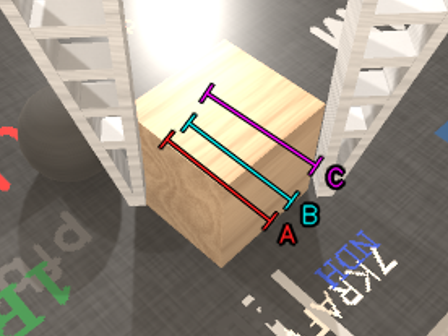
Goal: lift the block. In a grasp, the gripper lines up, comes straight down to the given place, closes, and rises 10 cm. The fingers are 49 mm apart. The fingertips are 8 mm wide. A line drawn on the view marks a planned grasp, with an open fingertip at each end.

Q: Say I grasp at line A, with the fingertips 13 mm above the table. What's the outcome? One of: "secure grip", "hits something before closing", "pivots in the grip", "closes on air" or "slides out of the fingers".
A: secure grip
